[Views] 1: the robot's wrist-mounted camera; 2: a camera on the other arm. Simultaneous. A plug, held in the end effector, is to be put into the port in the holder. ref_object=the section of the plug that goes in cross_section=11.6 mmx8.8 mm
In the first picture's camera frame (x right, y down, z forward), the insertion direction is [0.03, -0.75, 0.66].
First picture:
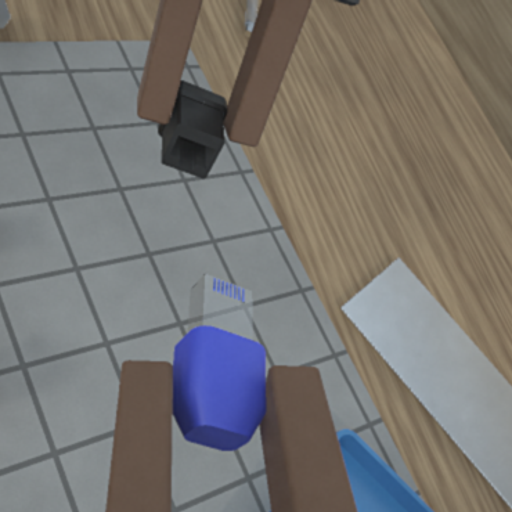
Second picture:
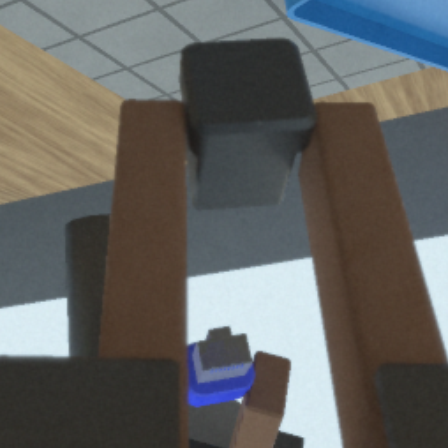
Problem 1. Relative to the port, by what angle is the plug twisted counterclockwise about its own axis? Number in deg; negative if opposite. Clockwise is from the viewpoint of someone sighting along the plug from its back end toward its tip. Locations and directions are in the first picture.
-5
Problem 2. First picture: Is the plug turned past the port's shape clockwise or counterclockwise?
clockwise
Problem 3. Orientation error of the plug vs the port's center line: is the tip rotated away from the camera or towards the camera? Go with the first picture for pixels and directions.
towards
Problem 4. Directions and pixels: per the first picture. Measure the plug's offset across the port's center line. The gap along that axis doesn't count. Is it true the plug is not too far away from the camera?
Yes
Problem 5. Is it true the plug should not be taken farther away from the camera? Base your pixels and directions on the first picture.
No
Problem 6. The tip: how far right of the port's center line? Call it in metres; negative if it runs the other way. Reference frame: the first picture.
0.0060
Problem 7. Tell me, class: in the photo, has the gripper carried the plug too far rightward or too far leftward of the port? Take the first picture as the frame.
It has carried it too far rightward.
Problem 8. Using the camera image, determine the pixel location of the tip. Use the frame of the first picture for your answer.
(221, 289)
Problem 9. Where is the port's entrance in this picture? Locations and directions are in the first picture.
(192, 152)
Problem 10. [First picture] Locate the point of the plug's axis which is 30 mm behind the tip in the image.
(217, 414)
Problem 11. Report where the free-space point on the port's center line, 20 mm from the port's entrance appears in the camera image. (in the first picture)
(192, 192)
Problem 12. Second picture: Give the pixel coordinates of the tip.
(224, 351)
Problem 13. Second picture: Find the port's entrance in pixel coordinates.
(232, 170)
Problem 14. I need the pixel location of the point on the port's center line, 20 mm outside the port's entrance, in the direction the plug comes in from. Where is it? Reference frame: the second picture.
(222, 228)
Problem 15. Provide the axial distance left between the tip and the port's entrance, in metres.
0.0636 m
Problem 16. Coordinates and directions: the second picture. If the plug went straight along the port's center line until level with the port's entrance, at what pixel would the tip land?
(257, 208)
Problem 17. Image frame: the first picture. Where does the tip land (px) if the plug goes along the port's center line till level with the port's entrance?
(212, 134)
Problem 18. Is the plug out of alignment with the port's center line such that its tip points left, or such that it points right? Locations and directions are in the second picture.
right
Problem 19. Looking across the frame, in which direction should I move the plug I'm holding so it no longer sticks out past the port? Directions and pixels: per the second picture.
To the left.
